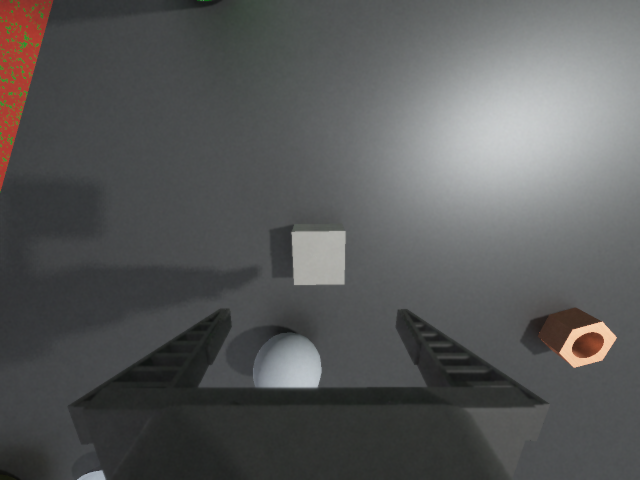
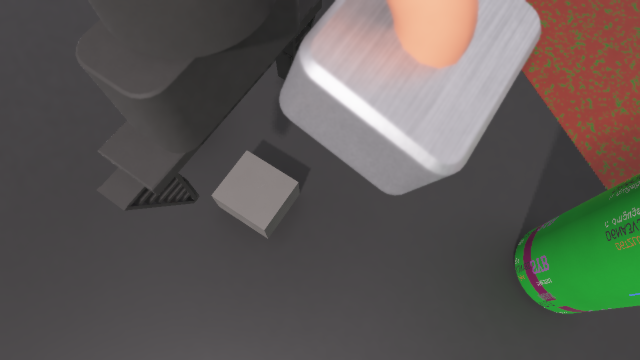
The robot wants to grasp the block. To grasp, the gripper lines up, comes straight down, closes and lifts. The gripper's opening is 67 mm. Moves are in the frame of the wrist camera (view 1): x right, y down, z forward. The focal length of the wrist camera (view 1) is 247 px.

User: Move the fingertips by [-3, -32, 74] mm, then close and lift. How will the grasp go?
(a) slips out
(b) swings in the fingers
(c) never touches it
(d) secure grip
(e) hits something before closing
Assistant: d

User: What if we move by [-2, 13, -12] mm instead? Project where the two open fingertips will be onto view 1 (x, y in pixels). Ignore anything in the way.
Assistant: [214, 365] and [401, 364]

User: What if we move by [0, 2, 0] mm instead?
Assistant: [231, 322] and [396, 322]

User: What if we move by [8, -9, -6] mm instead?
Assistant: [247, 300] and [423, 301]

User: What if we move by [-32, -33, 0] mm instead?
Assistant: [151, 236] and [317, 237]

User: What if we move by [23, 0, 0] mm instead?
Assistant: [288, 317] and [452, 318]

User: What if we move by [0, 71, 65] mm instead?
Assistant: [266, 394] and [366, 393]

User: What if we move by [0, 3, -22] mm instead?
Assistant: [205, 347] and [415, 347]

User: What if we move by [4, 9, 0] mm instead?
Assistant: [240, 339] and [405, 339]
